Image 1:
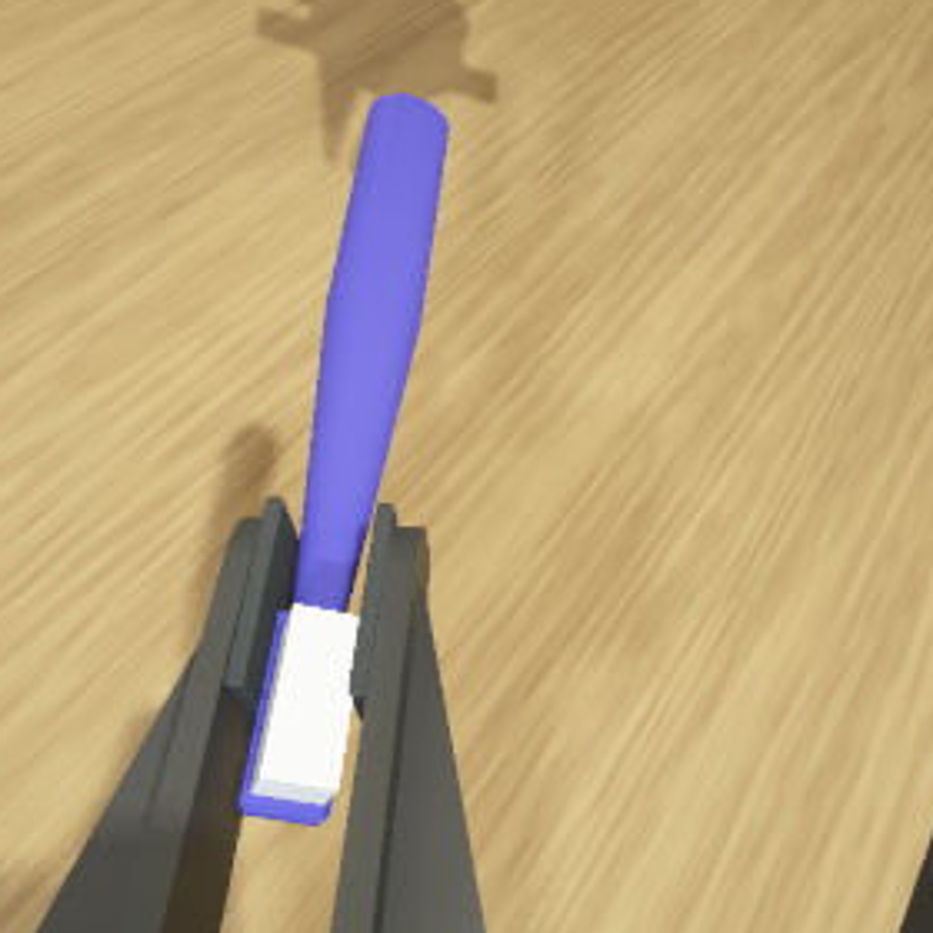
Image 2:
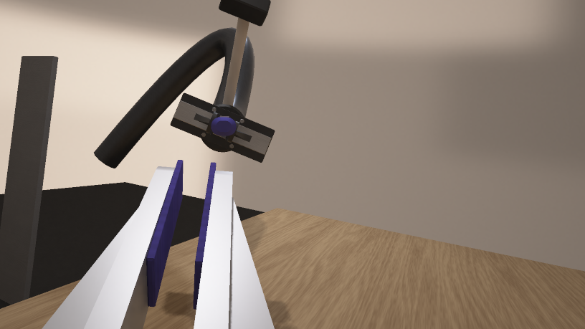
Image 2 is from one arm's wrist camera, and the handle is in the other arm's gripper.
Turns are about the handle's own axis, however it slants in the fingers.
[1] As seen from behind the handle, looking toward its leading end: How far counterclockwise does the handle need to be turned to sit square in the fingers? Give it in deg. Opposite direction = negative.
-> +20
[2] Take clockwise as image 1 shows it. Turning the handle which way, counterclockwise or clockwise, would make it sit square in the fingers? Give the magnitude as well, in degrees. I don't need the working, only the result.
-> 20° counterclockwise
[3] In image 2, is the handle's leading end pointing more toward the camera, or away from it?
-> Toward
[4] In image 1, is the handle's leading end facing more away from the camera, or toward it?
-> Away
